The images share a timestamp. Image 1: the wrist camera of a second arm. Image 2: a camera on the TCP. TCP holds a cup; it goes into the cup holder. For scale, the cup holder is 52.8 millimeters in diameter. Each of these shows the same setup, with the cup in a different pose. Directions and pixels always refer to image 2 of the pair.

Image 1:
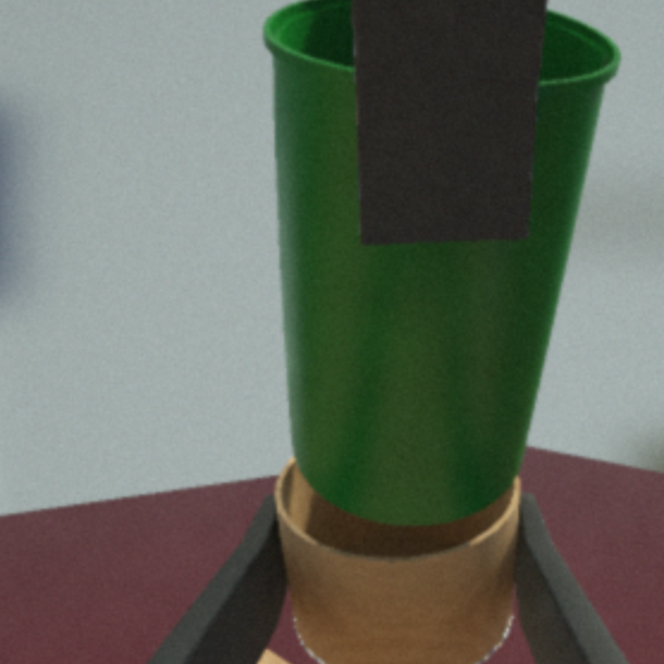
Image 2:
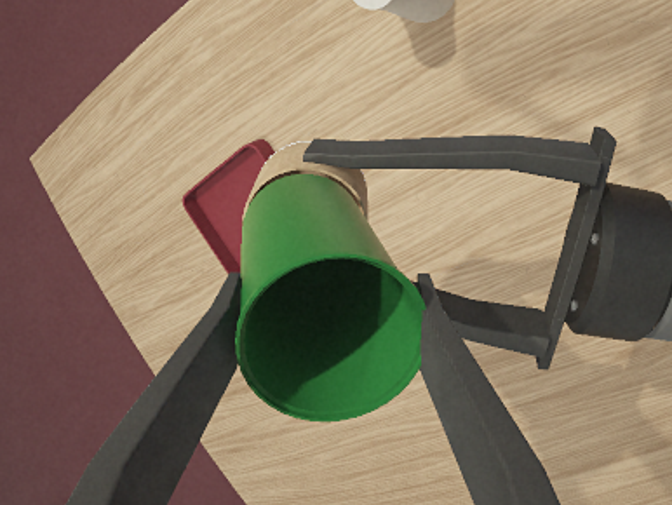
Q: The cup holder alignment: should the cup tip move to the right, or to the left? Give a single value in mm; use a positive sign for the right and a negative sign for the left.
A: 1
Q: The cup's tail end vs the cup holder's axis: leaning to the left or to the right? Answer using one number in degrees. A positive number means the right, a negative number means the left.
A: 10
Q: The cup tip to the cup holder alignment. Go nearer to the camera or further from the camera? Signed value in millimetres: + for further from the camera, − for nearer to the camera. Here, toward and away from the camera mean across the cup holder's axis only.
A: 3
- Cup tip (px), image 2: [302, 232]
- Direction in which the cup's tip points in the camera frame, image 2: [-0.23, -0.38, 0.90]

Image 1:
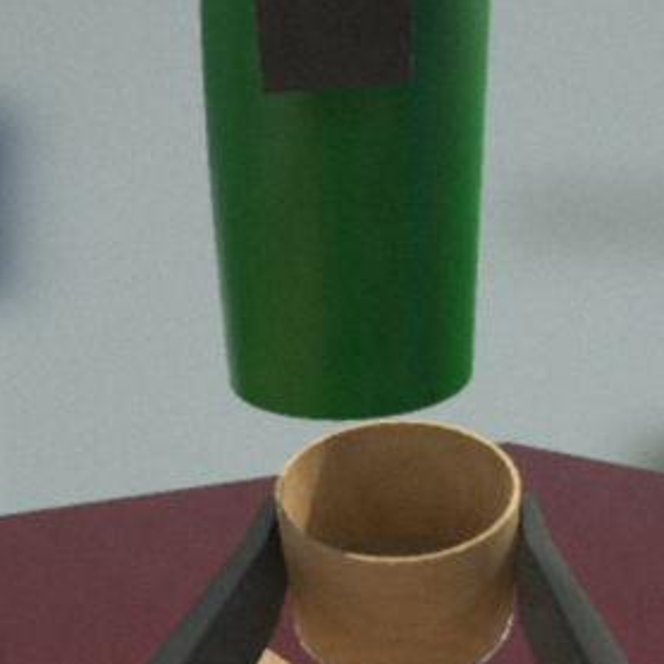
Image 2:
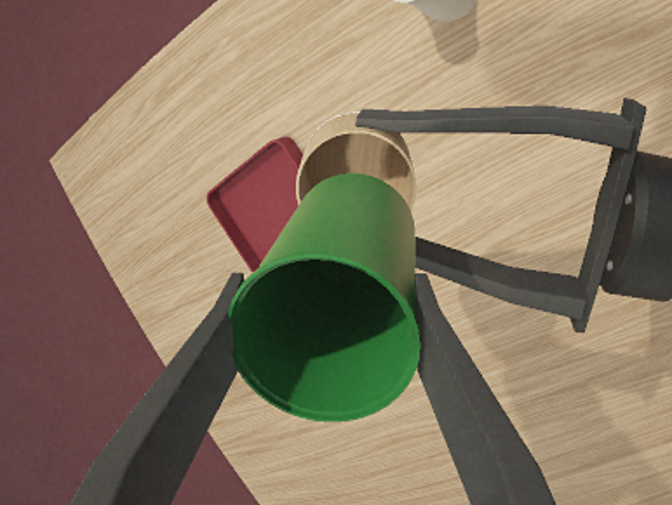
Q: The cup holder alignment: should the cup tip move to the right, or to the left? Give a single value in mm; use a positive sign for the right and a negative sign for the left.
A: 0
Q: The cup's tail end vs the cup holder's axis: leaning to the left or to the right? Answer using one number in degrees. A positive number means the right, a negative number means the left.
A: -6
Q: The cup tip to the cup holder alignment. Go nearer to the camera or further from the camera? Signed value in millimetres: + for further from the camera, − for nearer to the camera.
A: -9
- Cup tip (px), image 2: [354, 231]
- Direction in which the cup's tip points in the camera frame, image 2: [0.05, -0.38, 0.92]

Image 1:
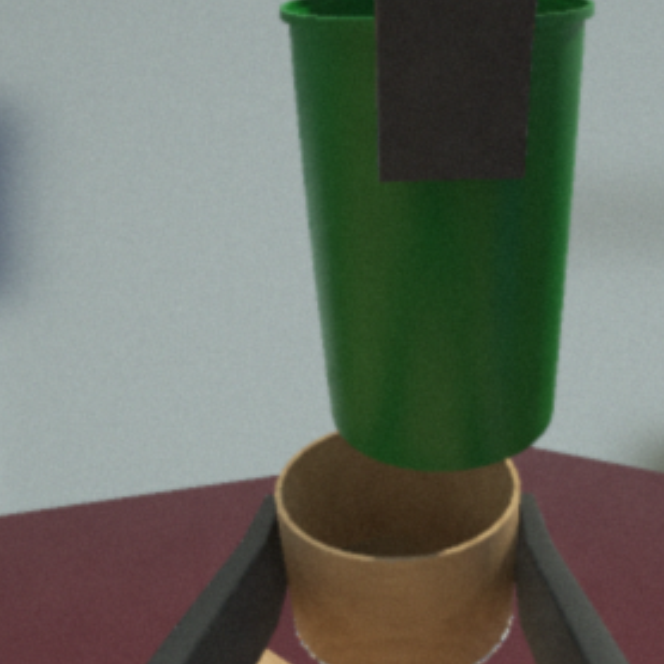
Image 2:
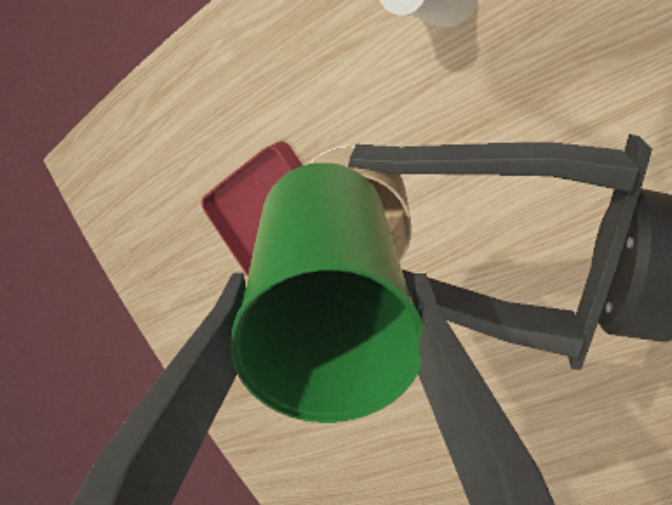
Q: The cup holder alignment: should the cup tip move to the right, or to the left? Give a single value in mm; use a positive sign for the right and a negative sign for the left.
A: 12
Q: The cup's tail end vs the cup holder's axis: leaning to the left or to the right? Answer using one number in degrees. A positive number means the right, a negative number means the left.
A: 4
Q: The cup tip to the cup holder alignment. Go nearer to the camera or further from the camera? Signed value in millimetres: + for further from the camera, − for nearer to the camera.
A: 11
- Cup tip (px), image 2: [323, 219]
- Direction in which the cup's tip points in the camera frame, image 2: [-0.11, -0.46, 0.88]

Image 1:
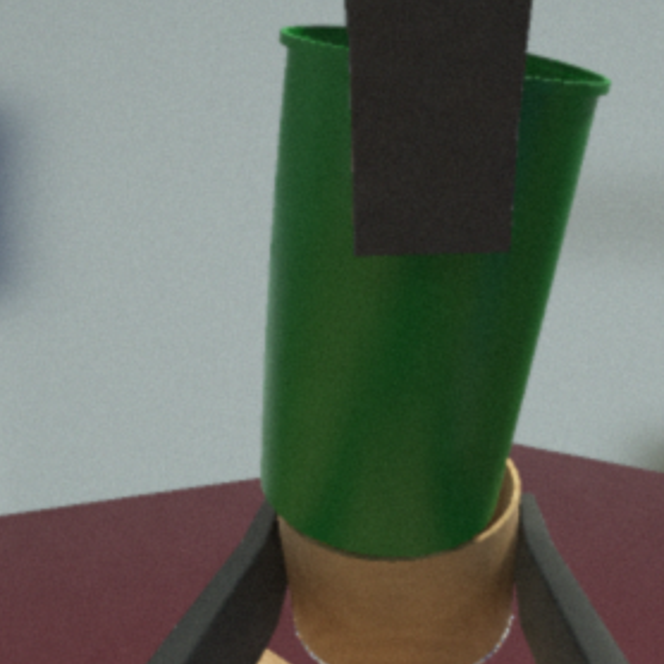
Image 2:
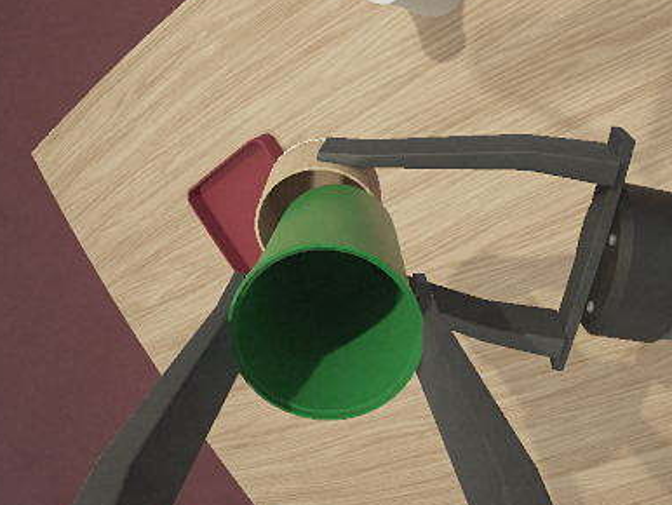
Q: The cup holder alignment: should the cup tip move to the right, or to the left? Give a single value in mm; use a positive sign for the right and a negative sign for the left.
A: -8
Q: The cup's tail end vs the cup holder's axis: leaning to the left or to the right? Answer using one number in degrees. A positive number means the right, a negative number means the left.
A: -1
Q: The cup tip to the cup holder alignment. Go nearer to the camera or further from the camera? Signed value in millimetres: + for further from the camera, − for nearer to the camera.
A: -3
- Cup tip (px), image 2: [336, 242]
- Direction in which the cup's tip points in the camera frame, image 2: [-0.04, -0.31, 0.95]
